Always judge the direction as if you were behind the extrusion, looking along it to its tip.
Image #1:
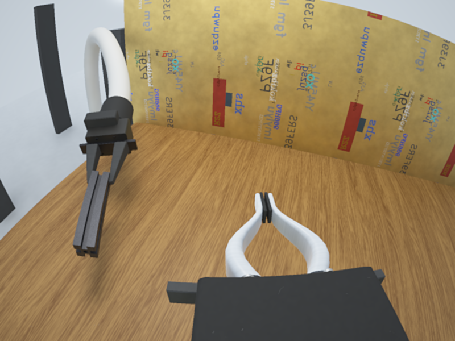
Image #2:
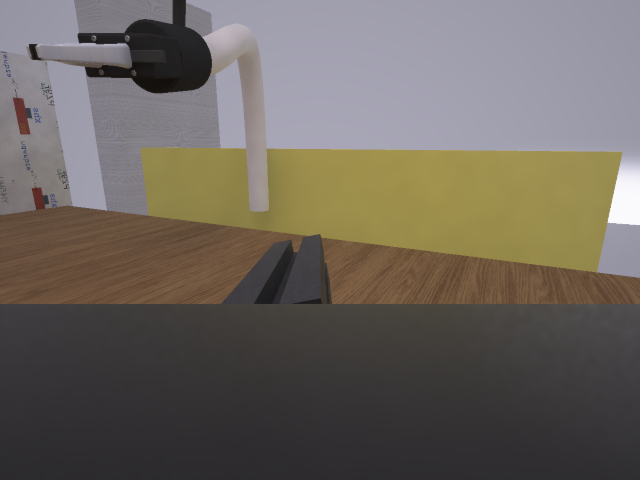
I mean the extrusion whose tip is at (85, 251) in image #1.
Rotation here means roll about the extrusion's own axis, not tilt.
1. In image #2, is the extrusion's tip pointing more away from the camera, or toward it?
Away

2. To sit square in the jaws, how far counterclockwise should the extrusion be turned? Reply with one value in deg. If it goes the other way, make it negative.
-11

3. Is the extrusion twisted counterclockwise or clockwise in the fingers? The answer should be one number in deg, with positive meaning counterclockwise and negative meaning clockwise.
+11
